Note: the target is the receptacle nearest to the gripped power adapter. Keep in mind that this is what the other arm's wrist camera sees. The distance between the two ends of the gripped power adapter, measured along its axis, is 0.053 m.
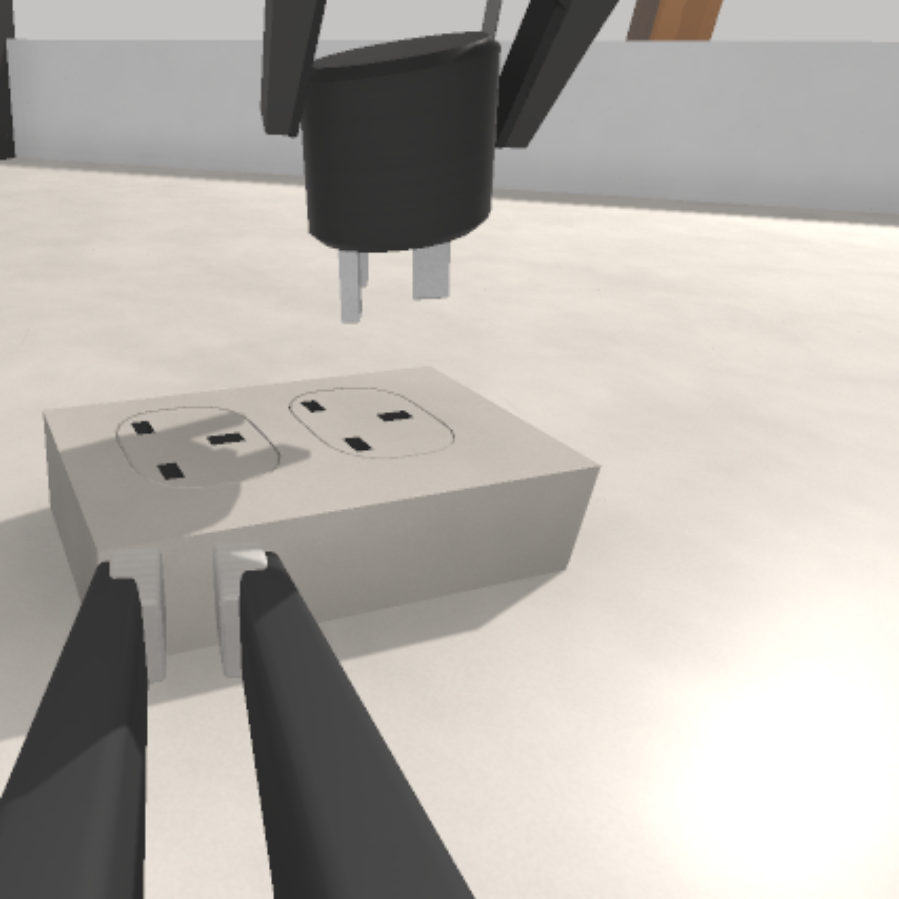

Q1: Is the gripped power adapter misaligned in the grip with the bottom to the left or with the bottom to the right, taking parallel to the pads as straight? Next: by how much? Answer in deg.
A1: Right, 13 degrees

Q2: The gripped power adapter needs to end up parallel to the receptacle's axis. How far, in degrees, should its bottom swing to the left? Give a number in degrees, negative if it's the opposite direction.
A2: +9

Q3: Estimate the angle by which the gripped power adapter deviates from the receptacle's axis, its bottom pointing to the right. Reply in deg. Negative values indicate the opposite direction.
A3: +9

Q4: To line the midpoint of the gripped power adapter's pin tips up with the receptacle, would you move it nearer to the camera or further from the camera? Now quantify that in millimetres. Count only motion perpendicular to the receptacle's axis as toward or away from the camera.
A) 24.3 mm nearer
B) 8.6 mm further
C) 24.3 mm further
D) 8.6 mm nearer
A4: D

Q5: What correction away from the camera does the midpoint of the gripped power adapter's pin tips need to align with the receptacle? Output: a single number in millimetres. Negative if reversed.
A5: -8.6

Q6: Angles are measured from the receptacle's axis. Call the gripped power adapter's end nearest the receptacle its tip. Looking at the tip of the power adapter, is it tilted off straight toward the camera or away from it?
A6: Away

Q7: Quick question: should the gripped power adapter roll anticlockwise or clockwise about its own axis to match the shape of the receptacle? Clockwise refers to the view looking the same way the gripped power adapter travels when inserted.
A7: Anticlockwise

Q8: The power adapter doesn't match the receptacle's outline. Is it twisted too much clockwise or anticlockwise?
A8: clockwise

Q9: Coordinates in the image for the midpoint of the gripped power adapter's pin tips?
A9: [397, 298]

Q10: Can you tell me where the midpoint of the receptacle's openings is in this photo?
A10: [368, 419]

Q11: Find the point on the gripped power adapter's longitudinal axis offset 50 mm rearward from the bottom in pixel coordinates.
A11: [395, 64]

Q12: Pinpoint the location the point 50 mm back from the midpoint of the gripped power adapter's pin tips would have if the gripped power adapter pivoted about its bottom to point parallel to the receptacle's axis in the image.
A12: [436, 59]

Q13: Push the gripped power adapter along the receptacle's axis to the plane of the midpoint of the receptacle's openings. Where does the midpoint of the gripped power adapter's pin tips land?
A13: [379, 407]
